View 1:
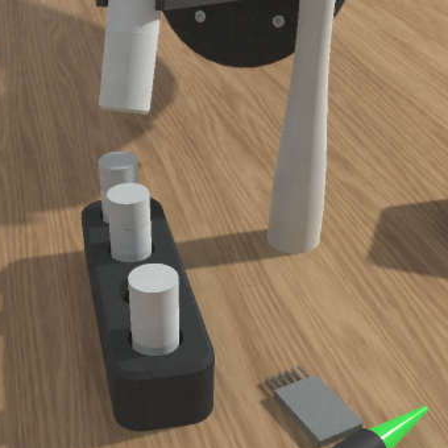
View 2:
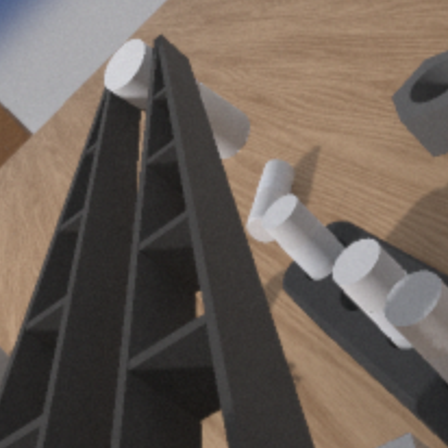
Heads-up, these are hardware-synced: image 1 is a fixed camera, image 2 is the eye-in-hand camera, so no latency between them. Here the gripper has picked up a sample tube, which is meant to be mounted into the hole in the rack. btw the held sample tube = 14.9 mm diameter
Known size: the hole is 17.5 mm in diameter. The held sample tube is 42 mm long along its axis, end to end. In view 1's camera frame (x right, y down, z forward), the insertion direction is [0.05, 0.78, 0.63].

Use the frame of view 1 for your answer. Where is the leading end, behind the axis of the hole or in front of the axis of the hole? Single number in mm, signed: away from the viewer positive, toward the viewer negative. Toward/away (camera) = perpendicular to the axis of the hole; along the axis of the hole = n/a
3.2
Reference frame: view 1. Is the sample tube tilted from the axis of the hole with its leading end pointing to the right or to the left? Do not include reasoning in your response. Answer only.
Left
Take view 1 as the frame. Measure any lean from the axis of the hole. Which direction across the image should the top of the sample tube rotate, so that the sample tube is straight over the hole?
Left
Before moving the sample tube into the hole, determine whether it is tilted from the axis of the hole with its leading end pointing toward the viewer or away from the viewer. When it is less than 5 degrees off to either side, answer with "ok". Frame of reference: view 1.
Toward
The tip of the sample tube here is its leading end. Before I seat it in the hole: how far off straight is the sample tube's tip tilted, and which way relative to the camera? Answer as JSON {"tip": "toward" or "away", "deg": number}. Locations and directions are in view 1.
{"tip": "toward", "deg": 21}
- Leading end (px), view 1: [123, 111]
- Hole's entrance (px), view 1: [142, 289]
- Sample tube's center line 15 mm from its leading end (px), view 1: [129, 57]
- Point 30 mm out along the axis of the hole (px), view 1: [138, 213]
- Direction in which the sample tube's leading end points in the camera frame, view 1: [-0.11, 0.95, 0.30]
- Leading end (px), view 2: [231, 136]
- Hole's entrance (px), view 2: [363, 286]
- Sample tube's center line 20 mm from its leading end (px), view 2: [182, 103]
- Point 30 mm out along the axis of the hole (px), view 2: [296, 217]
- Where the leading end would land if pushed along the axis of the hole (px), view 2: [374, 284]
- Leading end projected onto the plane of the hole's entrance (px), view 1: [134, 284]
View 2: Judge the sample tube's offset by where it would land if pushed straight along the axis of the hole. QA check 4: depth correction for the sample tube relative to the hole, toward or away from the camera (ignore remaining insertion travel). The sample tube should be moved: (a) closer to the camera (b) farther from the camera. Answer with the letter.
b
